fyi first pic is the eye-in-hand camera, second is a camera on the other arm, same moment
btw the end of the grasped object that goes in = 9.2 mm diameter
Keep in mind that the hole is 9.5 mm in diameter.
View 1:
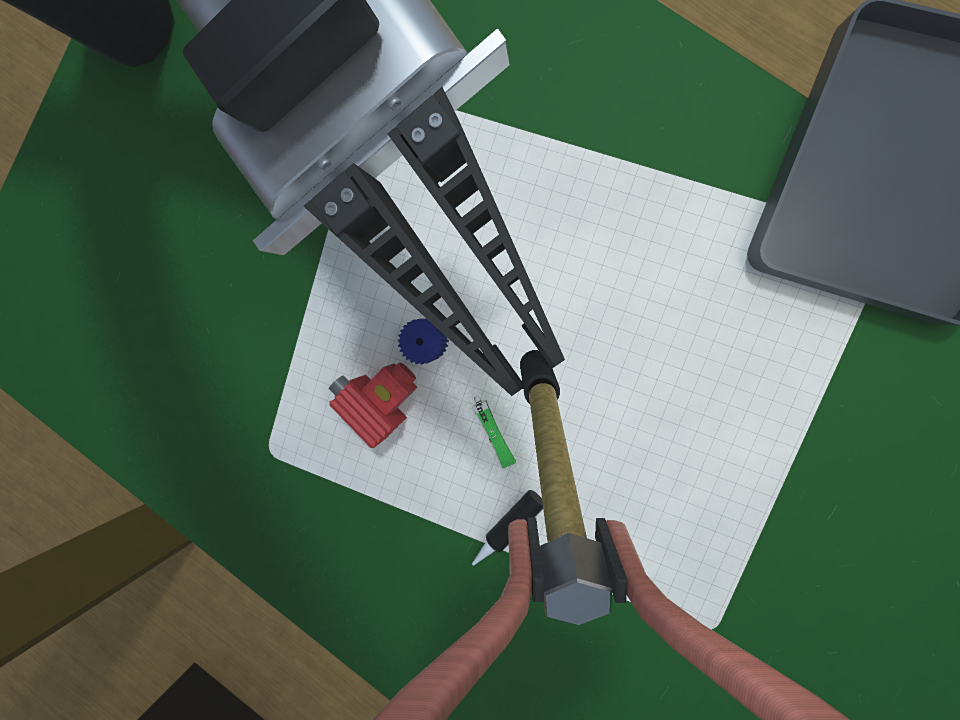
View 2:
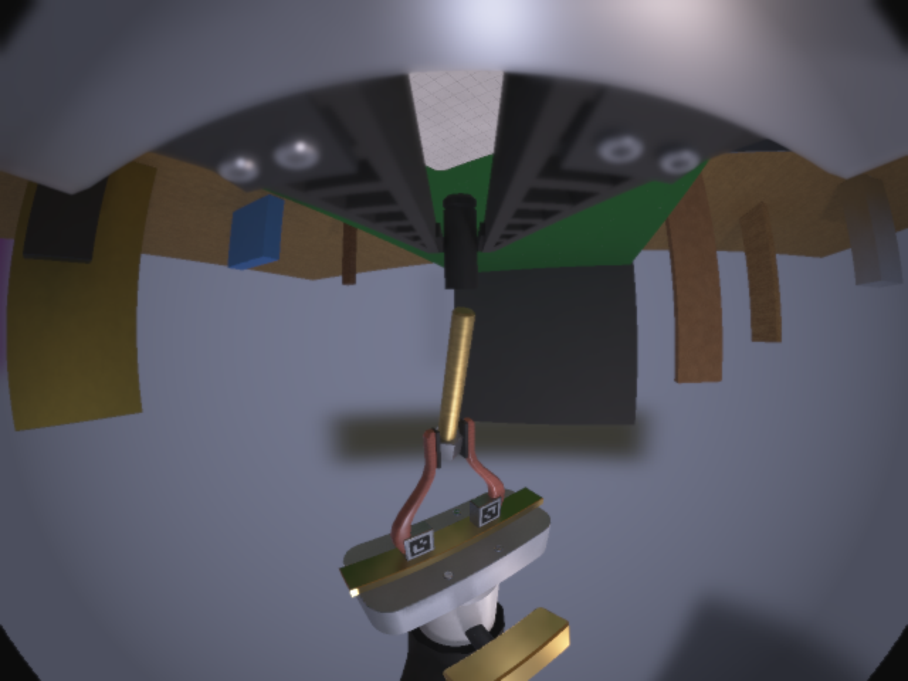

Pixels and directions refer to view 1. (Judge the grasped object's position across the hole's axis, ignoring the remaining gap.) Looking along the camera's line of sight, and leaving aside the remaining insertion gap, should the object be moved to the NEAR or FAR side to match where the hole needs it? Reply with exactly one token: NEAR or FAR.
FAR
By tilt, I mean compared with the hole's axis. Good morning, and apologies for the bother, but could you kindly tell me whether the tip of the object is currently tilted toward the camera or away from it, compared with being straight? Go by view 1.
Toward
